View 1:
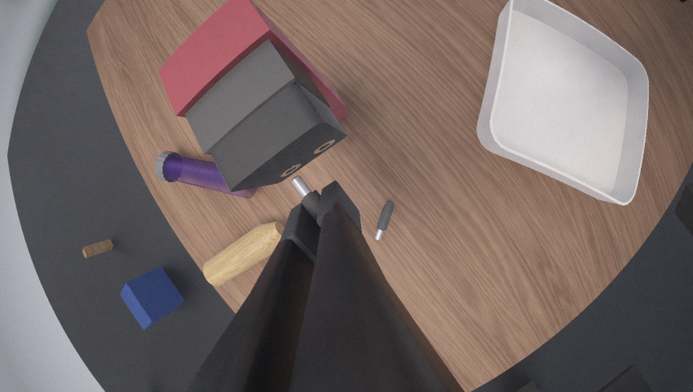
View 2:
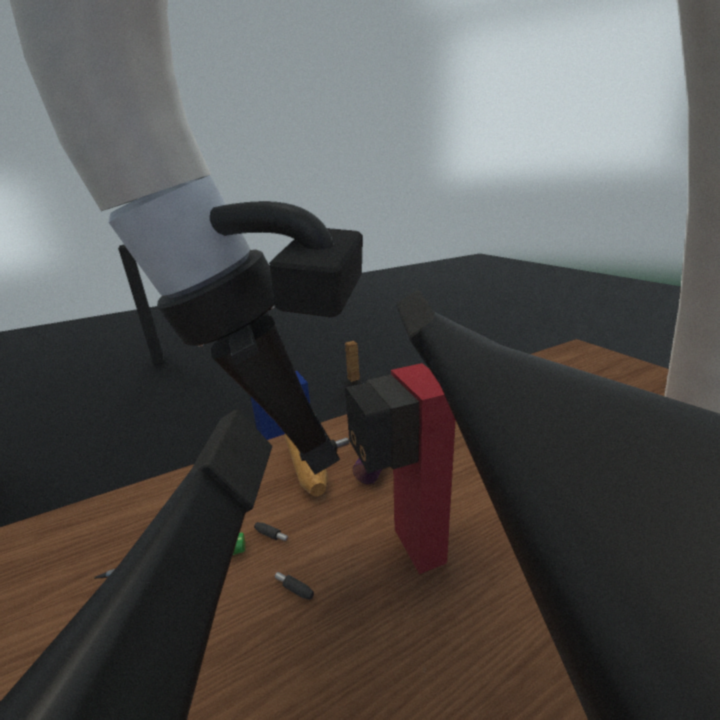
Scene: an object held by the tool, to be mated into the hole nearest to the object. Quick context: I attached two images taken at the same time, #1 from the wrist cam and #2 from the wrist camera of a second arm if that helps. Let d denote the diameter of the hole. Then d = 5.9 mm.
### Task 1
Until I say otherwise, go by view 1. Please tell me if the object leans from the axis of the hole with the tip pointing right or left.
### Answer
Left

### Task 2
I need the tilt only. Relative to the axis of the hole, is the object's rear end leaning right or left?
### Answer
Right

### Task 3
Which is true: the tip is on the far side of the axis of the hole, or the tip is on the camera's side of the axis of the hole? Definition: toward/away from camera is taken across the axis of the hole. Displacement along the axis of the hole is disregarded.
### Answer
Far side

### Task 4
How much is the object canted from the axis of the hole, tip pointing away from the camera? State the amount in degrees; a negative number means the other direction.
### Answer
1.6
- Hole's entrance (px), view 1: [290, 170]
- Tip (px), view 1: [294, 177]
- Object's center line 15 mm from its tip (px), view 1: [313, 202]
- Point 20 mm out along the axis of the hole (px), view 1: [313, 206]
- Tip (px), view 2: [348, 440]
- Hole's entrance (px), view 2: [353, 437]
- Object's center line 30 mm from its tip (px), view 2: [310, 453]
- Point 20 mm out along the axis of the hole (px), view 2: [327, 444]
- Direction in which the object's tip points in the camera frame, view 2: [0.90, -0.23, 0.37]
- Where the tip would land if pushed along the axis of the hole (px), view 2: [353, 439]
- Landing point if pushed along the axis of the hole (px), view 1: [290, 171]
